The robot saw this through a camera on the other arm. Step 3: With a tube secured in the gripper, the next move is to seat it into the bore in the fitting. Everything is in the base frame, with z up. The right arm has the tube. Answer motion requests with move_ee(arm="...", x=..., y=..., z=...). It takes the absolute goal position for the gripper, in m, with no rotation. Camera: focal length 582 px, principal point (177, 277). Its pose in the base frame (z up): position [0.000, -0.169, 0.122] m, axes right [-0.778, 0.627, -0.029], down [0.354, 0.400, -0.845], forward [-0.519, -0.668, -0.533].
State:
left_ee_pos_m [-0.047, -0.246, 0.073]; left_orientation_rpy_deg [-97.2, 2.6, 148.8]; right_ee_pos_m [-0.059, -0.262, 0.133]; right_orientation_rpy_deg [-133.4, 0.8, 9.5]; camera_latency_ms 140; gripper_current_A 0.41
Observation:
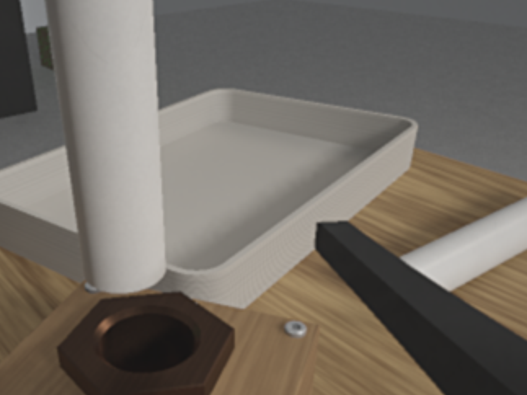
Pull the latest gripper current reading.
0.41 A

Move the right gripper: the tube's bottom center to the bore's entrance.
move_ee(arm="right", x=-0.061, y=-0.258, z=0.115)

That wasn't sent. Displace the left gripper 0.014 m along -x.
move_ee(arm="left", x=-0.061, y=-0.246, z=0.073)
